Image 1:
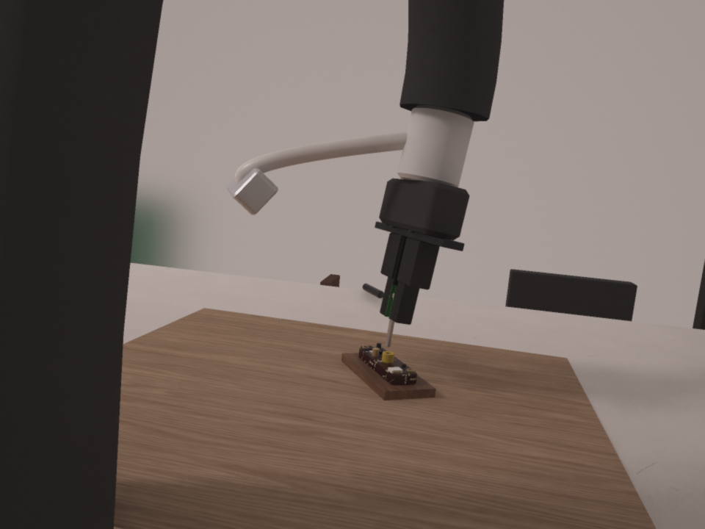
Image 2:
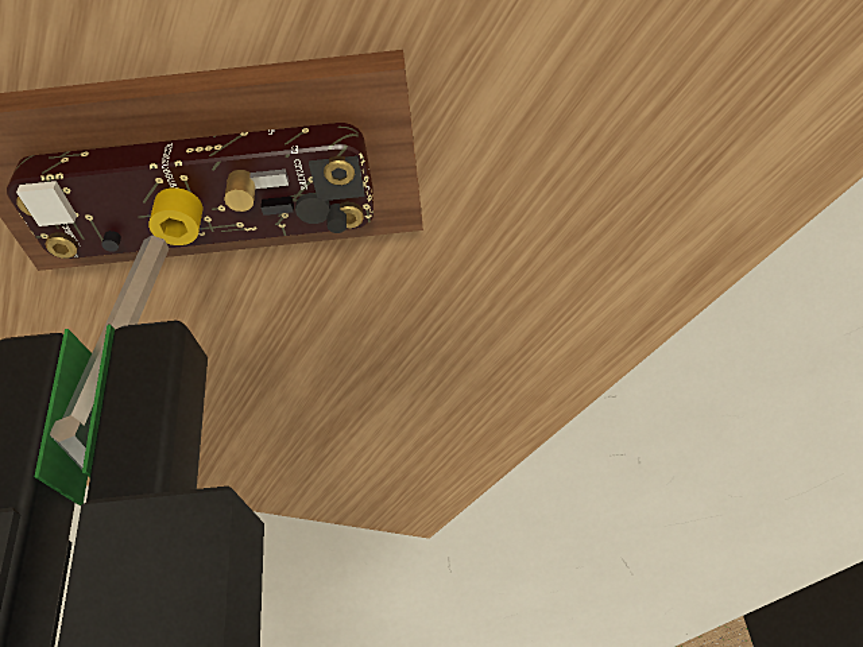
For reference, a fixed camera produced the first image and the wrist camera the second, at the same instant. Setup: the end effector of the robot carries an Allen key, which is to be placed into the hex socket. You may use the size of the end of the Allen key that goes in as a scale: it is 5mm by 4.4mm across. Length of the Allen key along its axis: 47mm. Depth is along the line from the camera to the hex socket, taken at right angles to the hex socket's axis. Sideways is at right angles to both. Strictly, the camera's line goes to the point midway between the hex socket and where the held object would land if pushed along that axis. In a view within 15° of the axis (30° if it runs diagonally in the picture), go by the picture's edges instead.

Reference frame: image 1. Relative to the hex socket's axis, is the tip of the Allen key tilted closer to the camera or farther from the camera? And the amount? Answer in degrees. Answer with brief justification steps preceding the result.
If it were straight, the Allen key would be seen about 74° from end-on
It's seen about 67° from end-on
Its tail end leans 74 - 67 = 7° closer to the camera, so its tip points farther from the camera
Answer: 7 degrees farther
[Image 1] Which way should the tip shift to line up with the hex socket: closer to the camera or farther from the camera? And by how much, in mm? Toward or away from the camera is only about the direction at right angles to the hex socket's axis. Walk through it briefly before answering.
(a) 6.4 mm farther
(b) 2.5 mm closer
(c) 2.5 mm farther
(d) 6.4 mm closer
Image 1: tip at (387, 346), hex socket at (388, 353)
Image 2: tip at (157, 243), hex socket at (173, 228)
Let g be the gap along the axis, d the offset away from image 1's camera, and s the offset to the right in image 1
s ≈ -1.2 mm
In image 1 it looks 5.6 mm out along the axis: 0.96 g + 0.28 d = 5.6
In image 2 it looks -2.5 mm across the axis (right is positive): 1.0 d + 0.03 s = -2.5
Solving: g = 6.6 mm, d = -2.5 mm
Answer: c
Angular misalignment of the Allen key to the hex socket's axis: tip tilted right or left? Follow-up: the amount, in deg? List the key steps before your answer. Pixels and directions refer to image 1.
Tip at (387, 346)
20 mm back along its center line: (391, 324)
If it were straight, that would be at (389, 323)
The difference has a component of 1.6 px right
At about 1.21 px/mm, that's 1.6 / 1.21 = 1.3 mm
Its tail end leans asin(1.3 / 20) = 4° that way, so its tip points left
Answer: 4 degrees left
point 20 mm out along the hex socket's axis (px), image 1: (390, 330)
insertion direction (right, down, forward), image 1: [-0.09, 0.98, 0.15]
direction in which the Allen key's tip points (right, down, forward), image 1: [-0.14, 0.95, 0.29]
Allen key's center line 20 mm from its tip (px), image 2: (123, 319)
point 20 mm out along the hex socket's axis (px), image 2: (158, 299)
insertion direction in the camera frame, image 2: [-0.07, -0.77, 0.63]
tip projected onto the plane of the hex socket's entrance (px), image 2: (162, 221)
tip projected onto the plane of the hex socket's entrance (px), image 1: (386, 353)
